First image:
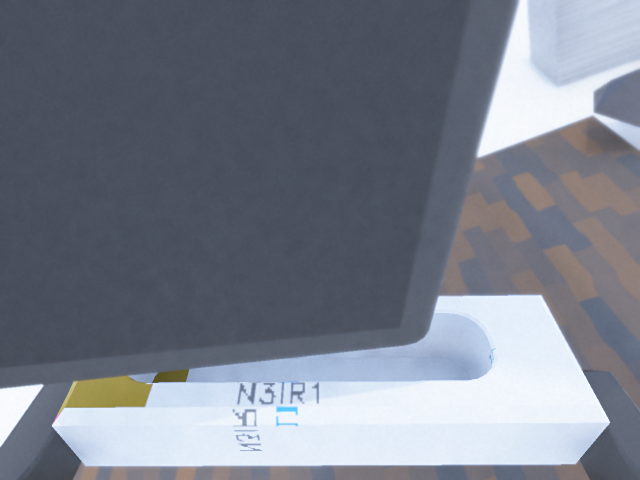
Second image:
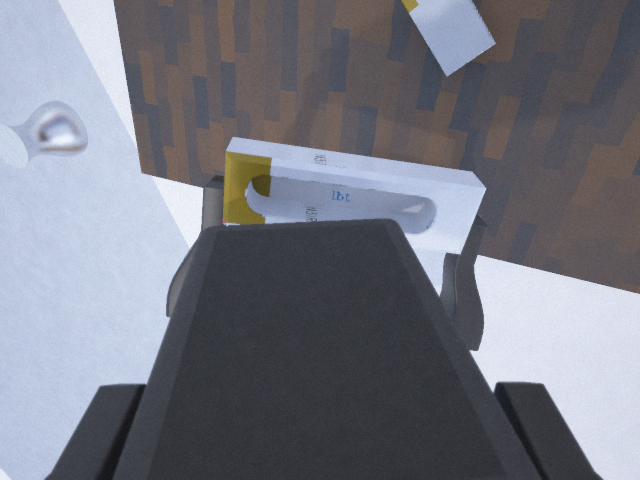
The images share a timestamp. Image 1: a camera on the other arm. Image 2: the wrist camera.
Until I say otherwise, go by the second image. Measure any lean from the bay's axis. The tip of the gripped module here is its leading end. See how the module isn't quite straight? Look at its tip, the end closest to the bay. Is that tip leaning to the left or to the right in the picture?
Left

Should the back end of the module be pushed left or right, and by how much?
Left, 4°

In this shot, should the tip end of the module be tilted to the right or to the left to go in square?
It should be tilted to the right.

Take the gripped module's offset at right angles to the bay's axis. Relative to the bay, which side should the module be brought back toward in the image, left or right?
Right

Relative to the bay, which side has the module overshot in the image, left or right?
Left

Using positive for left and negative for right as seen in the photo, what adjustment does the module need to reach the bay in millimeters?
-13.8 mm

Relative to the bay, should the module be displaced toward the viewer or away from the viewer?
Toward the viewer

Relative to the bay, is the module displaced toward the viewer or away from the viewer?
Away from the viewer

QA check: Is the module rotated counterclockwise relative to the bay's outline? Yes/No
Yes

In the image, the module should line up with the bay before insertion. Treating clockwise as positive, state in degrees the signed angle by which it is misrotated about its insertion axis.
-9°

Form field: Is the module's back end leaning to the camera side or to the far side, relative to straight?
The back end leans 3° to the camera side.

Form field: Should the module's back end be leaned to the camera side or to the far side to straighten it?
The back end should be leaned 3° to the far side.
